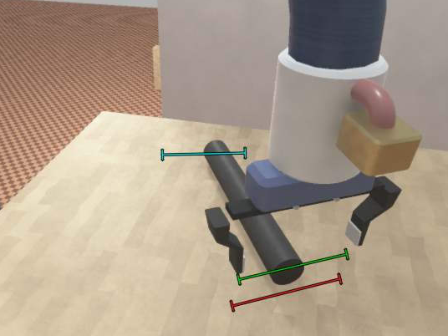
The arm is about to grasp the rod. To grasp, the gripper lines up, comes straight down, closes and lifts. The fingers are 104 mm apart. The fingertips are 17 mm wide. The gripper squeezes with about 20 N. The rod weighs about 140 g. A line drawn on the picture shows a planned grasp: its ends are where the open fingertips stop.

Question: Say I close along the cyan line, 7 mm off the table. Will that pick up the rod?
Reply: No
